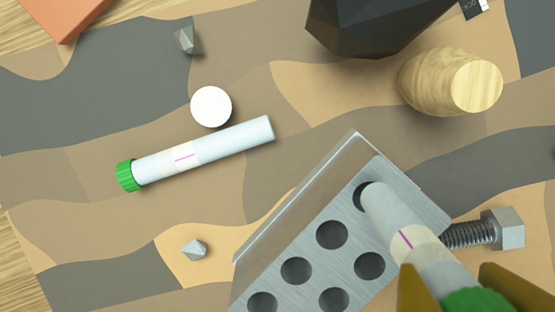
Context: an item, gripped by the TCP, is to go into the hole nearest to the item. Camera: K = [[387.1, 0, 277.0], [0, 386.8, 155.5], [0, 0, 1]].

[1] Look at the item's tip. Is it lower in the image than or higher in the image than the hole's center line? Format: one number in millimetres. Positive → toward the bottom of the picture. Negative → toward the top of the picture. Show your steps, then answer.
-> Tip at [376, 197], hole at [369, 197]
Gap along the axis ≈ 10.5 mm
Pushed straight in, it lands at [372, 191]
Its miss has a component of 5.7 px toward the top of the picture
Scale that way ≈ 1.61 px/mm
Offset = 5.7 / 1.61 = 3.5 mm
Final answer: -3.5

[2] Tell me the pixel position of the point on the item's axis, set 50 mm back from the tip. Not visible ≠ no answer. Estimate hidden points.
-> [407, 237]

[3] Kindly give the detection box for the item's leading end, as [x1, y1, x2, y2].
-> [361, 183, 392, 212]

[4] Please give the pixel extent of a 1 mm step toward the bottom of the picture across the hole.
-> 1.6

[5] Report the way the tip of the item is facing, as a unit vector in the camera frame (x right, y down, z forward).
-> [-0.01, -0.24, 0.97]

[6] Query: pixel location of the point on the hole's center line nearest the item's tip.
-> [373, 203]

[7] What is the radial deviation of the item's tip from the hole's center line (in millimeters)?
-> 3.9 mm

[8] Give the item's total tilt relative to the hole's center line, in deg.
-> 0 deg
